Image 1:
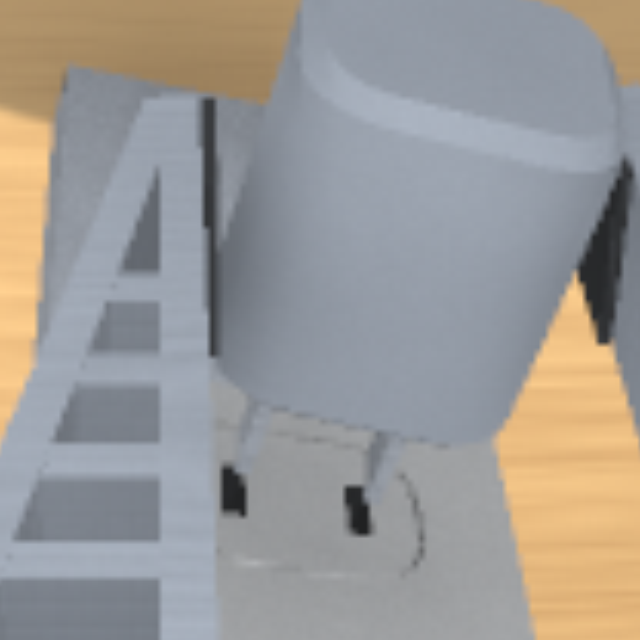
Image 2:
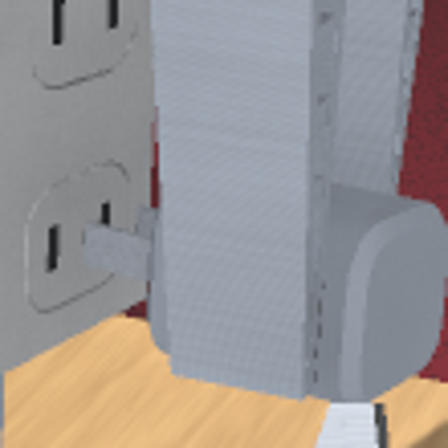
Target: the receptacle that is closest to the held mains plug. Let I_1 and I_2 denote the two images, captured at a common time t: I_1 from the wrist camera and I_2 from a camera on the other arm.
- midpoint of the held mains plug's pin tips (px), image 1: (307, 468)
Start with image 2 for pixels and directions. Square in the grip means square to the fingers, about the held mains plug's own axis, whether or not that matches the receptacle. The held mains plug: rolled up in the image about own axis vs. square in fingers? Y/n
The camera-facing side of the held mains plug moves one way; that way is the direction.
yes
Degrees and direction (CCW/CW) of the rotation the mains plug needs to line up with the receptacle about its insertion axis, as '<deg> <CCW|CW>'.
5.0 CCW
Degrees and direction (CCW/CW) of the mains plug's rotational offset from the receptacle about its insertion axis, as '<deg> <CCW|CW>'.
5.0 CW
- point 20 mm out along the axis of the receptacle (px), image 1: (356, 342)
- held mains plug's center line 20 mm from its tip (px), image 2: (223, 261)
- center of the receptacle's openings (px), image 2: (79, 236)
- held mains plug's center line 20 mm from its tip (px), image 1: (369, 312)
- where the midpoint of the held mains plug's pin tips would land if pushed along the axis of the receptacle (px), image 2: (82, 224)
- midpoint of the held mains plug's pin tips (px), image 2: (111, 234)
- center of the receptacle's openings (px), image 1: (296, 500)
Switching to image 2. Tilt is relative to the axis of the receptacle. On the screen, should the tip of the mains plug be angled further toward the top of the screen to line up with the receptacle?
Yes
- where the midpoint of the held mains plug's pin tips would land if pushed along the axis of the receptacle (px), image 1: (291, 510)
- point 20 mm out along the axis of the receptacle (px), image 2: (188, 270)
